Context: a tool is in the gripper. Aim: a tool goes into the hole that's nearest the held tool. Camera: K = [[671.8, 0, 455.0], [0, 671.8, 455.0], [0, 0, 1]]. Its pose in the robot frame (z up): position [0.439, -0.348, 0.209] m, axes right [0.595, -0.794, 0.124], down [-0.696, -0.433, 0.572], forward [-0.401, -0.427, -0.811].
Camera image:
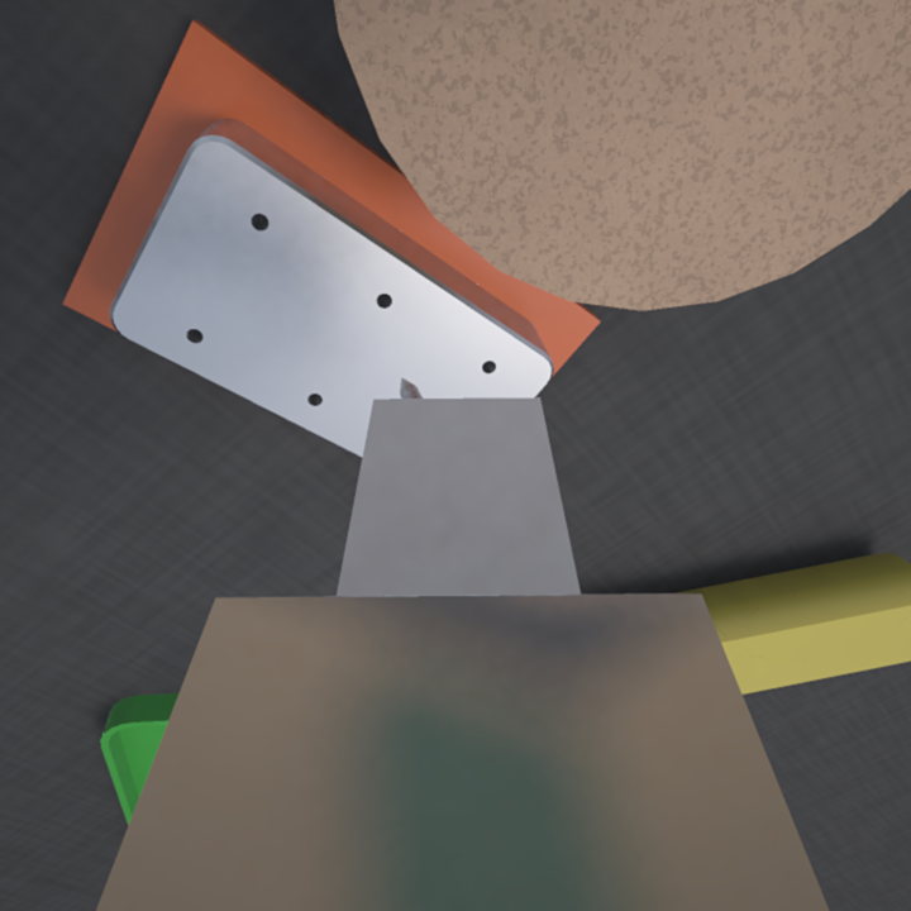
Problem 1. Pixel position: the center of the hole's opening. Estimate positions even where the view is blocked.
[384, 300]
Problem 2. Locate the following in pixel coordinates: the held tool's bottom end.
[402, 379]
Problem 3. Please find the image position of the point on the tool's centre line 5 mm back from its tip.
[409, 392]
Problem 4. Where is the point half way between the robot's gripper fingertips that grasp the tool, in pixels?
[457, 482]
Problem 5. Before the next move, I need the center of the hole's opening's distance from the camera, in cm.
14.9 cm
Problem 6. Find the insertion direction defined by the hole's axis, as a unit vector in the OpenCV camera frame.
[-0.12, -0.57, 0.81]
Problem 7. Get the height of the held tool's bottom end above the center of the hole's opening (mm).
36 mm
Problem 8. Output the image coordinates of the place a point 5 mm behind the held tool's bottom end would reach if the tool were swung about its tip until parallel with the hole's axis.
[404, 393]
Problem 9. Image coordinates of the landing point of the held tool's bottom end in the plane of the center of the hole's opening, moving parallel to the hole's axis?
[392, 298]
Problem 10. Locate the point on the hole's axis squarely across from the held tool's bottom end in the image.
[392, 382]
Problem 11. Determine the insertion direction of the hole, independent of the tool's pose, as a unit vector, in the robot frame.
[0.00, 0.00, -1.00]
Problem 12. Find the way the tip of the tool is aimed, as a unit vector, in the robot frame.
[-0.11, 0.14, -0.98]
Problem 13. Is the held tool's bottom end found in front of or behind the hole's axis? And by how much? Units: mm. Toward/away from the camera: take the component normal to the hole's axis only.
0 mm
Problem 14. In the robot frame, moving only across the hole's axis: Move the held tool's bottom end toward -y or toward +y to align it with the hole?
+y
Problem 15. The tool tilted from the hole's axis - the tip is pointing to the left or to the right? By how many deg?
left, 10°
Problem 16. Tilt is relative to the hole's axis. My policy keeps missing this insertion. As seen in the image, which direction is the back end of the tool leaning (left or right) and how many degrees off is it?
Right, 10 degrees
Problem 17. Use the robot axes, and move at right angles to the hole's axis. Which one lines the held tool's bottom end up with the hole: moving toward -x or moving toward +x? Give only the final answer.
-x
